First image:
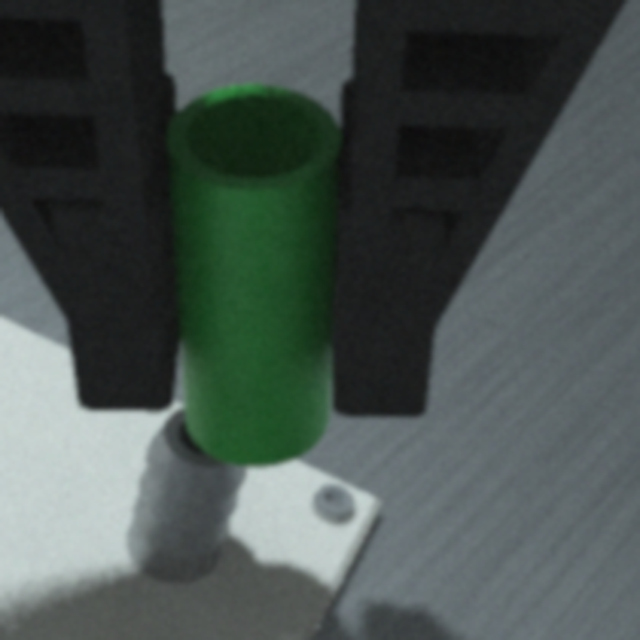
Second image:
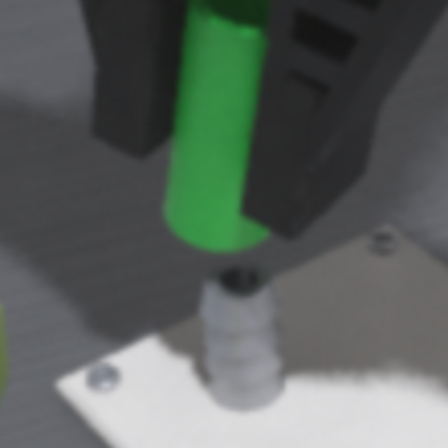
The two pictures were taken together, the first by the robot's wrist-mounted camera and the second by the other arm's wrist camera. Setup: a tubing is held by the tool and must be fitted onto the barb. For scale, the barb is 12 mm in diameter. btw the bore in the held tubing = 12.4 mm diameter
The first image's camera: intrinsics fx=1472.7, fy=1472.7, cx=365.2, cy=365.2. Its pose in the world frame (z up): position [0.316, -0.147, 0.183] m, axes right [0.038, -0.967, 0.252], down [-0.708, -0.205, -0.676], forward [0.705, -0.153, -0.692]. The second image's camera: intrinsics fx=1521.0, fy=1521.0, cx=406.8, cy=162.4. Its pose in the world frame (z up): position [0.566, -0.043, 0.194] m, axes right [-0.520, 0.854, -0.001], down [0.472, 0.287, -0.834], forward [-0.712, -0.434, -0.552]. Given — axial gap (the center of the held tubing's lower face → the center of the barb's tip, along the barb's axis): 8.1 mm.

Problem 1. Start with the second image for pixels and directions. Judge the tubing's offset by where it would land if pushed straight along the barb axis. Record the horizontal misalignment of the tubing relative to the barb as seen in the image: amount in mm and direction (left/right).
2.1 mm left

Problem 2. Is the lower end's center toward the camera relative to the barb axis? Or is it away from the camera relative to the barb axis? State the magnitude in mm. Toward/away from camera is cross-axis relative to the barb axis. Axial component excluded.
Away, 5.1 mm

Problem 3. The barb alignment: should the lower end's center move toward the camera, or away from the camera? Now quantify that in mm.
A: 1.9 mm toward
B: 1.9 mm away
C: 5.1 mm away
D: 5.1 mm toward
D

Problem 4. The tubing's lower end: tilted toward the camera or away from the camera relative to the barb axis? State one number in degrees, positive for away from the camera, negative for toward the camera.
7

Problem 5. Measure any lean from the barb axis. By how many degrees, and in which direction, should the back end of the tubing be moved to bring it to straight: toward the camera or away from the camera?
7°, away from the camera

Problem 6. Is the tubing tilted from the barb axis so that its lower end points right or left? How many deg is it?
Left, 10 deg

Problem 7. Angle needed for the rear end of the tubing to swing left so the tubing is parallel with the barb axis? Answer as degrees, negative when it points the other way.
10

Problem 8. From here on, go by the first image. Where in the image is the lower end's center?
(258, 414)

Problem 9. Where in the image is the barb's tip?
(204, 435)

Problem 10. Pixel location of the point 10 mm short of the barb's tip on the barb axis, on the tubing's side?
(220, 376)

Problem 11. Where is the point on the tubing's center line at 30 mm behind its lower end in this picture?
(255, 202)

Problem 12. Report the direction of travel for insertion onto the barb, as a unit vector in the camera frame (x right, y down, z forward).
[-0.25, 0.68, 0.69]

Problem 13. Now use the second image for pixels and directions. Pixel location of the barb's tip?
(238, 279)

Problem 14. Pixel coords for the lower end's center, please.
(218, 215)

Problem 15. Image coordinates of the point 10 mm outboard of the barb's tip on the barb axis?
(233, 223)

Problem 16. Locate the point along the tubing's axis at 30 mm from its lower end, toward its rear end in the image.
(243, 49)

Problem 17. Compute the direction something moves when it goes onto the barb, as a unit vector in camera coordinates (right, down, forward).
[0.00, 0.83, 0.55]

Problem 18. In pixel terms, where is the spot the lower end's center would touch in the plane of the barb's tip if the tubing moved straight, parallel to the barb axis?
(222, 259)

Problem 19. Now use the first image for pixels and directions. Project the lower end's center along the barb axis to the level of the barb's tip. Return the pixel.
(243, 460)
